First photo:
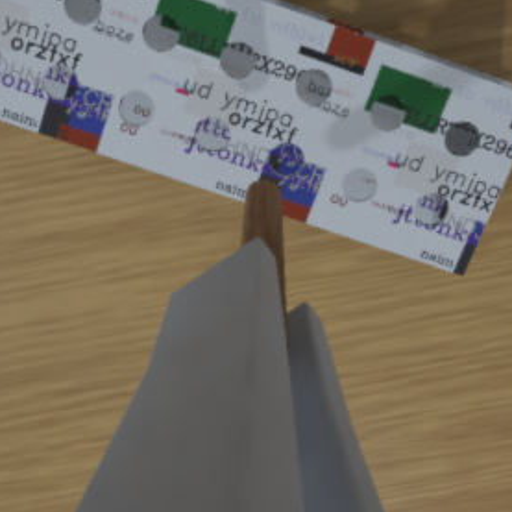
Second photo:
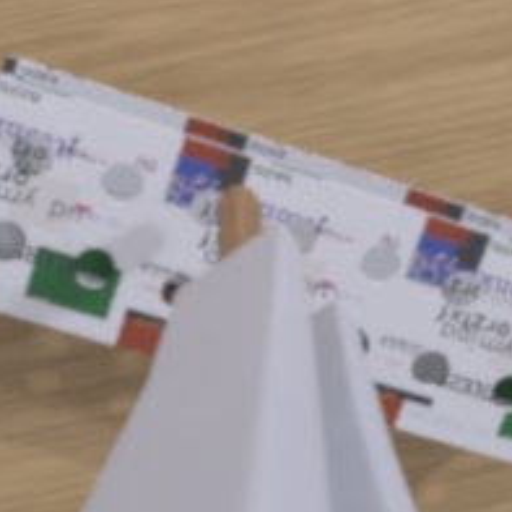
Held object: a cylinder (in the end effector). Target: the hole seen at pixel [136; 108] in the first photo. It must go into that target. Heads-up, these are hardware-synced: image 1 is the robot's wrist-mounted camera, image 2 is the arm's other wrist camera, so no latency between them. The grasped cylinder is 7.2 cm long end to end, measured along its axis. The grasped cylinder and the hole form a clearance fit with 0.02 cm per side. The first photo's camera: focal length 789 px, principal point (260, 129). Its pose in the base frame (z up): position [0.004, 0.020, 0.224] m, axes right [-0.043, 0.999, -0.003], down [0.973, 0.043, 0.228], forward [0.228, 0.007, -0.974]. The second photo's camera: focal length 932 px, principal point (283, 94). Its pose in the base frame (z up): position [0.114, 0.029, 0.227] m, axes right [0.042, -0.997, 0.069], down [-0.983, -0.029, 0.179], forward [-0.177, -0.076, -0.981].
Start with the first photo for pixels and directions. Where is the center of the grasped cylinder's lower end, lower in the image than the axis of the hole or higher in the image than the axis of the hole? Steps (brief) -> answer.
Tip at (263, 195), hole at (136, 108)
Gap along the axis ≈ 12.6 mm
Pushed straight in, it lands at (263, 179)
Its miss has a component of 71.2 px toward the bottom of the picture
Scale that way ≈ 3.99 px/mm
Offset = 71.2 / 3.99 = 17.8 mm
So: Lower
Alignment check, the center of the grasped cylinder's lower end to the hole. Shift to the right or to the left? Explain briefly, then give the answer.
Tip at (263, 195), hole at (136, 108)
Gap along the axis ≈ 12.6 mm
Pushed straight in, it lands at (263, 179)
Its miss has a component of 125.5 px to the right
Scale that way ≈ 4.12 px/mm
Offset = 125.5 / 4.12 = 30.5 mm
So: Left
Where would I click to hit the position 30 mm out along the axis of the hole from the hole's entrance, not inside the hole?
(113, 138)
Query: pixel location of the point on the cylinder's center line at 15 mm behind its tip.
(262, 218)
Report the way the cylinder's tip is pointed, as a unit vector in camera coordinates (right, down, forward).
[0.01, -0.23, 0.97]
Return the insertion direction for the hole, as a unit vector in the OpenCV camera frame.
[0.00, -0.23, 0.97]
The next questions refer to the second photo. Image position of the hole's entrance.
(380, 264)
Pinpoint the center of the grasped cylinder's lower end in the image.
(238, 204)
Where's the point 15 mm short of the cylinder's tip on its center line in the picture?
(241, 229)
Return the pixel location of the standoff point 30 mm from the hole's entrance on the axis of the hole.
(408, 323)
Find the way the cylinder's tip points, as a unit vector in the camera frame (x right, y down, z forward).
[-0.08, -0.17, 0.98]
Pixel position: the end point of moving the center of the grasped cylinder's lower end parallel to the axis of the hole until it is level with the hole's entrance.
(237, 187)
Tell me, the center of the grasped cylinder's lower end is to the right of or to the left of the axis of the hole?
Left
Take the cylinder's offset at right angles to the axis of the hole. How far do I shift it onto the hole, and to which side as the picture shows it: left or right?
24.2 mm to the right
